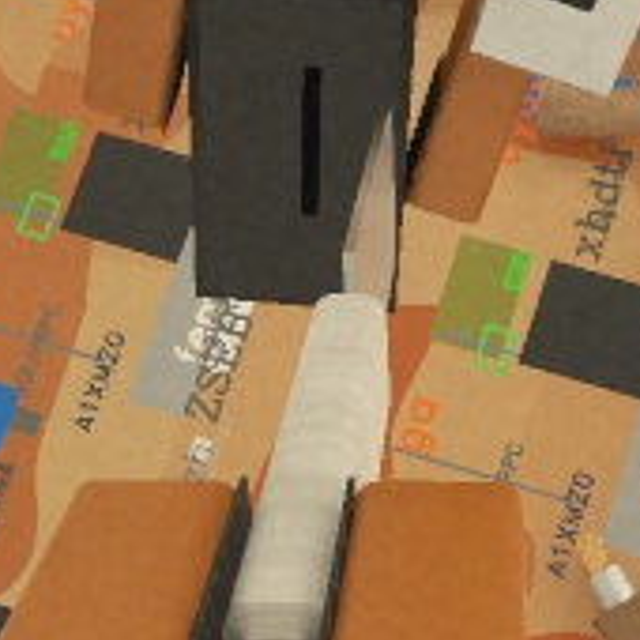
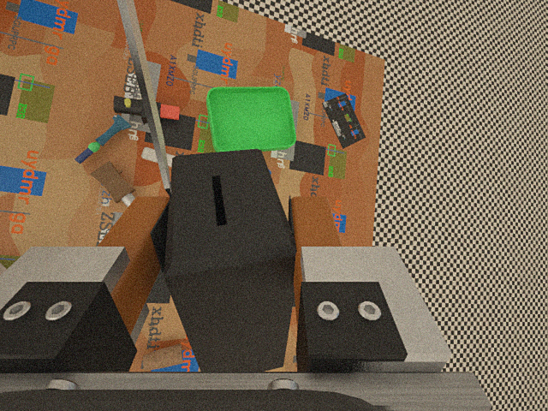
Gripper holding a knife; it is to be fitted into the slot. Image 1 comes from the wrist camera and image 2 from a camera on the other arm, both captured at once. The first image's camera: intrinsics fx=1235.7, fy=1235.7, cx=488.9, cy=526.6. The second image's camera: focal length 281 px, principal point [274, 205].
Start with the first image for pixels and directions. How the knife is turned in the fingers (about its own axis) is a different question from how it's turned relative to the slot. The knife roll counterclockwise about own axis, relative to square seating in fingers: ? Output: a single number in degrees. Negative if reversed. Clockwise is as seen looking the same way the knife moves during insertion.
0
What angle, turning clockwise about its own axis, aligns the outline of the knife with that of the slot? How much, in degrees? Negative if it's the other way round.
+6
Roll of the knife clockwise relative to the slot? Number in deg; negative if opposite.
-6
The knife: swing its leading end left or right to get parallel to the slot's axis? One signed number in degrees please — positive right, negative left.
-2
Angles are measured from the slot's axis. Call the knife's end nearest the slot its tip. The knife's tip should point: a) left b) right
a
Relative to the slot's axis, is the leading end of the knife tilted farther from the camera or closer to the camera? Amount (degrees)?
3° farther
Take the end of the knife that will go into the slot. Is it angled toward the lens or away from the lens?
Away from the lens
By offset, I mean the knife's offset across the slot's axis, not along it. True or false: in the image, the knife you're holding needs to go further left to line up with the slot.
True
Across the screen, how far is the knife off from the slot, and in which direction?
14 mm to the right
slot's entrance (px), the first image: [310, 145]
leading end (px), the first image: [391, 169]
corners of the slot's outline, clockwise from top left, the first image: [304, 67], [321, 68], [316, 217], [301, 216]
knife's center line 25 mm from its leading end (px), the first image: [380, 222]
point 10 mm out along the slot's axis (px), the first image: [305, 166]
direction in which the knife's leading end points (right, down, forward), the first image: [0.00, -0.55, 0.83]
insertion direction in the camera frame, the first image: [-0.03, -0.60, 0.80]
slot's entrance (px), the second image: [218, 197]
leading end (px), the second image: [169, 183]
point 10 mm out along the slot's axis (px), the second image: [215, 172]
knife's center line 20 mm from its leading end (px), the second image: [155, 121]
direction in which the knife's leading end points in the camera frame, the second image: [-0.08, 0.72, 0.69]
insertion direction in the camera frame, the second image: [-0.03, 0.75, 0.66]
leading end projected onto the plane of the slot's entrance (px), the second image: [174, 202]
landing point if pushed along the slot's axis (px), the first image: [393, 152]
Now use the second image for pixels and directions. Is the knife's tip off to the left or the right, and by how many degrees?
The left, 2°
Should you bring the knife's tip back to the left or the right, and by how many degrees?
The right, 2°
